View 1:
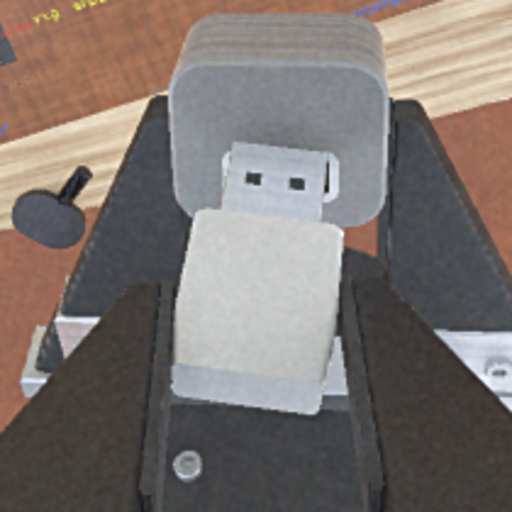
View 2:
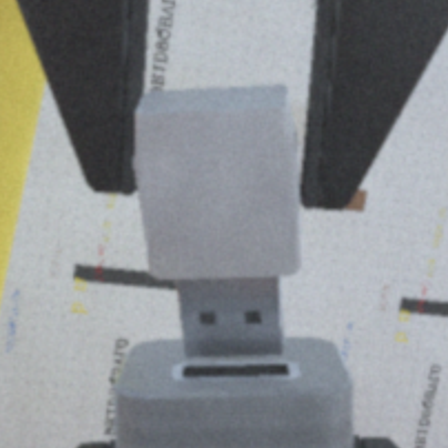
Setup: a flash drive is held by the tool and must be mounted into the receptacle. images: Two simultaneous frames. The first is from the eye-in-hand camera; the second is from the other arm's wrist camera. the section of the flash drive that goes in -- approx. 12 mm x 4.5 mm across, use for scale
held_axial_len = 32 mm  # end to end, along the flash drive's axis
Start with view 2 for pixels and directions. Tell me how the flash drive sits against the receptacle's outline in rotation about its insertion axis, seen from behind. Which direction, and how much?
Clockwise, 5 degrees
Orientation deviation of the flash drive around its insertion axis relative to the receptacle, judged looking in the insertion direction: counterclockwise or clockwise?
clockwise
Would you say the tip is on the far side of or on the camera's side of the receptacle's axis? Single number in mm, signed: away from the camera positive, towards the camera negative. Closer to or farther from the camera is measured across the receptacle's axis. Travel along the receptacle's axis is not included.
+3.9
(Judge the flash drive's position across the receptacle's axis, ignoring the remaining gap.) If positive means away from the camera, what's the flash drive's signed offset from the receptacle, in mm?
+3.9 mm
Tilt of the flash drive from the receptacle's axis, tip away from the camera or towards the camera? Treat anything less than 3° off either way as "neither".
Away
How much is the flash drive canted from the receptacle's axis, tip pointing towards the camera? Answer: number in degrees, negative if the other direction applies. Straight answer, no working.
-20
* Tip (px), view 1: (279, 157)
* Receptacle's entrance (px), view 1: (280, 176)
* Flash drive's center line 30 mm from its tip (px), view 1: (248, 374)
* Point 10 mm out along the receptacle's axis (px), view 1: (275, 219)
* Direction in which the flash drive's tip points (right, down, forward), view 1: [0.13, -0.70, 0.70]
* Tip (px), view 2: (235, 347)
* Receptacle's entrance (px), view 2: (235, 370)
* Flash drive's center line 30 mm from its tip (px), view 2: (213, 114)
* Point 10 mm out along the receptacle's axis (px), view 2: (234, 287)
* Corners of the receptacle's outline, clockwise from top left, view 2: (183, 365), (287, 363), (290, 376), (181, 378)
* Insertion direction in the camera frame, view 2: [0.02, 0.98, 0.18]
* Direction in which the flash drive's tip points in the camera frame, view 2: [0.08, 0.86, 0.50]
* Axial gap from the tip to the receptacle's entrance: 1.9 mm
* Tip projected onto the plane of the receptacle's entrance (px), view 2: (235, 361)
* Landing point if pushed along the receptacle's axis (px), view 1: (280, 149)
